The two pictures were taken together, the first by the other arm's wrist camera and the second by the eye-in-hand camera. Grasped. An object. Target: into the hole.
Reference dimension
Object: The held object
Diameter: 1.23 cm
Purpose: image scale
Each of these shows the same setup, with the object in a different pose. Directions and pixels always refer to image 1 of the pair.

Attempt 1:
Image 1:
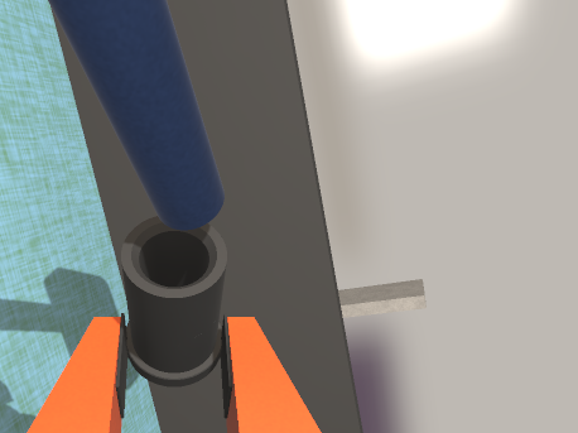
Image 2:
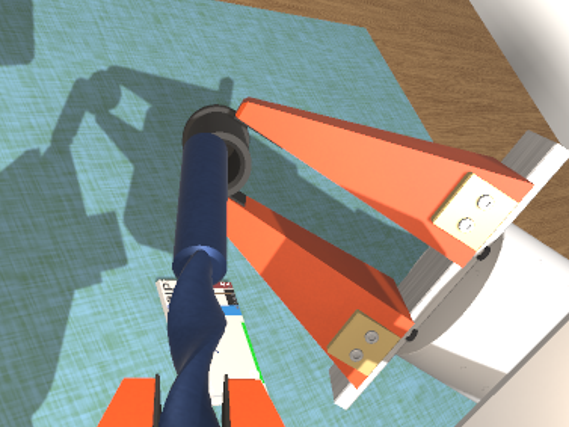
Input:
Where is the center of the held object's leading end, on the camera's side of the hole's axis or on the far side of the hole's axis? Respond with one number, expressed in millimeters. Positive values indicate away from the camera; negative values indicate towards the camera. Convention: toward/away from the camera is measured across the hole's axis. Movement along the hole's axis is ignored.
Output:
6.4
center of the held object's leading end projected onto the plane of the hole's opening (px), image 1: (190, 226)
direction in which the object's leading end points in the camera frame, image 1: [0.26, 0.42, 0.87]

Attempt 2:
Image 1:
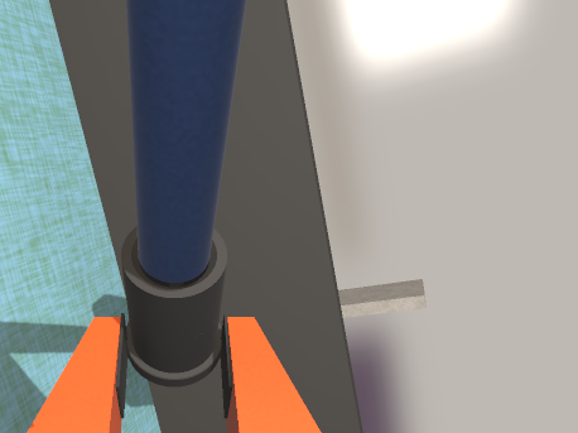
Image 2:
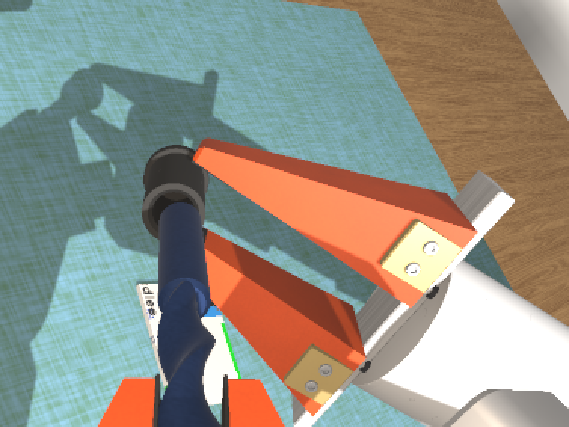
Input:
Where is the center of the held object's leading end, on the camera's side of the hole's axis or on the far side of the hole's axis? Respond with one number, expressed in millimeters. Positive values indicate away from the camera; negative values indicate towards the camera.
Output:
-2.4
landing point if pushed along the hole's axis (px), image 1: (173, 264)
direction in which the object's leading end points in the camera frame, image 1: [-0.03, 0.52, 0.86]
